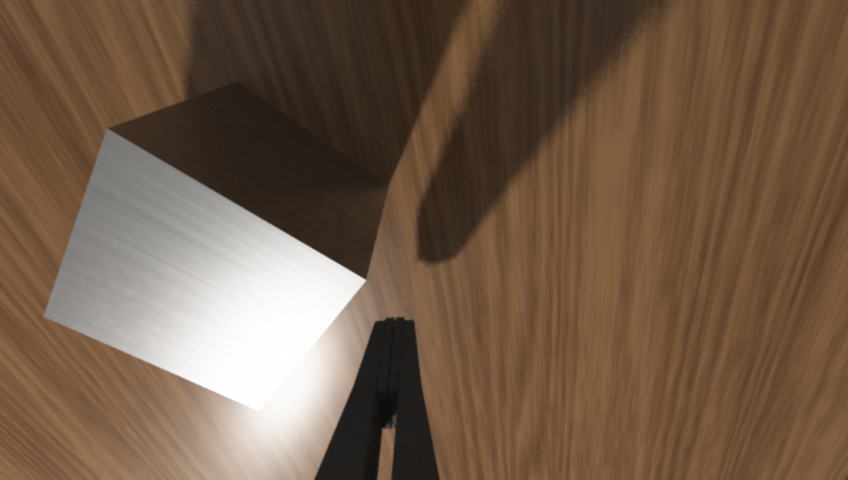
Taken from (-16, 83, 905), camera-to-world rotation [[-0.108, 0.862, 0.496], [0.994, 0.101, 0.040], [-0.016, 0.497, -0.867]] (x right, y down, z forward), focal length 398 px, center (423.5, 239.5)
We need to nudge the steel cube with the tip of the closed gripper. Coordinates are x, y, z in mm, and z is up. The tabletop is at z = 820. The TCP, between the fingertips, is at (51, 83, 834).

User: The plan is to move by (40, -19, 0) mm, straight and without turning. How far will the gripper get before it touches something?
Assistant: All the way
